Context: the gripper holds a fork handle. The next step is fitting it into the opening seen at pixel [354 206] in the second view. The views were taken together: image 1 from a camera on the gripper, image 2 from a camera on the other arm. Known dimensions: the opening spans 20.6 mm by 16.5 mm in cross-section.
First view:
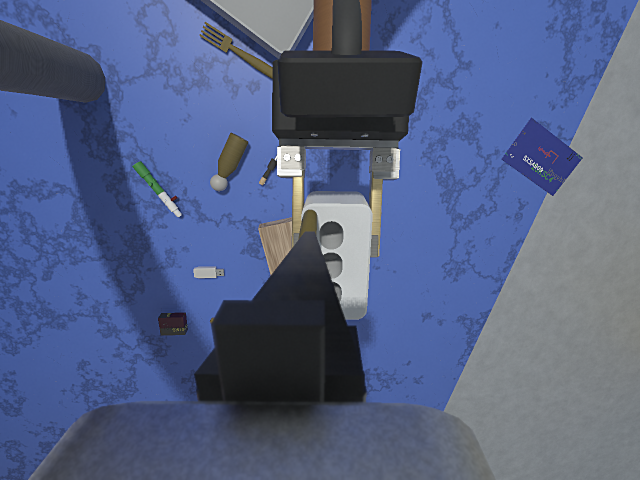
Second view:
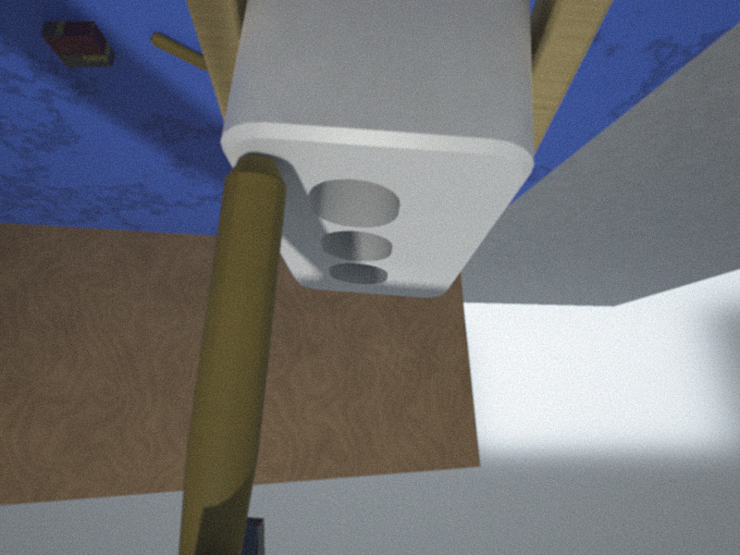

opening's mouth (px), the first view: (331, 235)
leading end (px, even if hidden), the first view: (309, 217)
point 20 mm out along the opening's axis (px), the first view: (331, 245)
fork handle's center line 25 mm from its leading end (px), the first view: (308, 230)
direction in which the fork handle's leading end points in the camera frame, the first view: [0.01, -0.38, 0.92]
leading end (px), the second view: (258, 166)
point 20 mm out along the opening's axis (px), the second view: (344, 312)
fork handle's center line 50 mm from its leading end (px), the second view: (214, 514)
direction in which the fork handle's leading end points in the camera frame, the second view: [0.06, -0.97, 0.22]
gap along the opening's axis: 0.0006 m
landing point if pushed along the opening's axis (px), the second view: (258, 163)
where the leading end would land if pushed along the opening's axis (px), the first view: (309, 216)
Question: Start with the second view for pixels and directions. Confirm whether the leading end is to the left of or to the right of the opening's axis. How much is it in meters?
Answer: left, 0.0169 m
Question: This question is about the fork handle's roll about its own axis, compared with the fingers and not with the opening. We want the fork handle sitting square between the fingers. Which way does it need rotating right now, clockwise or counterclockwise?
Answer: It needs rotating counterclockwise, by 19°.
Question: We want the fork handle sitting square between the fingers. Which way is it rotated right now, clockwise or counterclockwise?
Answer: Right now it's rotated clockwise, by 19°.
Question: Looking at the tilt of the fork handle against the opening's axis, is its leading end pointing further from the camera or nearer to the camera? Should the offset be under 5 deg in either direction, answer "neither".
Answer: neither
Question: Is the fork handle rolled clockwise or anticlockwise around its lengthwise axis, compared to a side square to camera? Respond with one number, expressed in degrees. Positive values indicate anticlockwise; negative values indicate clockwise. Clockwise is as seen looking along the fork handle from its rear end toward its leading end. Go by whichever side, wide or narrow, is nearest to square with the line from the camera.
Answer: -2
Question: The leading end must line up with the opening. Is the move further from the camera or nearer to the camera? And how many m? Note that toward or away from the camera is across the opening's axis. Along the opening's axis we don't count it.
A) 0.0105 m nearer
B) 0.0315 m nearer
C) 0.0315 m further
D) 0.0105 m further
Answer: D
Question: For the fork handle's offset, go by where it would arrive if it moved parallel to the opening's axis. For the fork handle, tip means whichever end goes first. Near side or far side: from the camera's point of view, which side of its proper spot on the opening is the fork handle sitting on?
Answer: Near side
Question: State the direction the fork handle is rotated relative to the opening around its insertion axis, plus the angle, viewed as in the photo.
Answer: clockwise, 19°
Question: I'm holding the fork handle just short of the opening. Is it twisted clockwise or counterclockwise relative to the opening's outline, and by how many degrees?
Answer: Clockwise, 19 degrees.
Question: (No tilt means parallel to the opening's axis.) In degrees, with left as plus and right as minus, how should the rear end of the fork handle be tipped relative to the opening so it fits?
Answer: +2°
